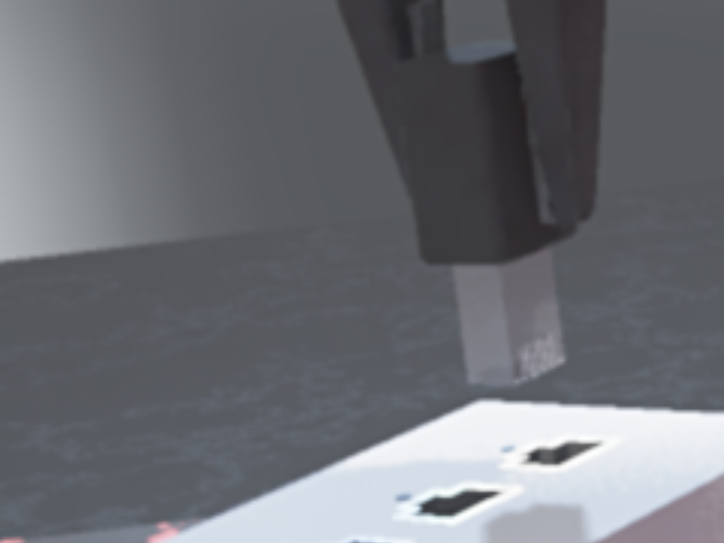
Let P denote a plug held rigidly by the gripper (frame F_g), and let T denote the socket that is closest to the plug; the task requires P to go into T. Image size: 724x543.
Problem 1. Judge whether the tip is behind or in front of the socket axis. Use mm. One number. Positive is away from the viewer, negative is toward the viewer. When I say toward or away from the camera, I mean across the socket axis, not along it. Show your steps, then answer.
Tip at (517,372), socket at (562,453)
Gap along the axis ≈ 12.0 mm
Pushed straight in, it lands at (530,467)
Its miss has a component of 9.9 px toward the viewer
Scale that way ≈ 2.03 px/mm
Offset = 9.9 / 2.03 = 4.9 mm
Answer: -4.9
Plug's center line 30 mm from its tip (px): (484,122)
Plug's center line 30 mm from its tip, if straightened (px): (482,122)
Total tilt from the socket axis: 0°
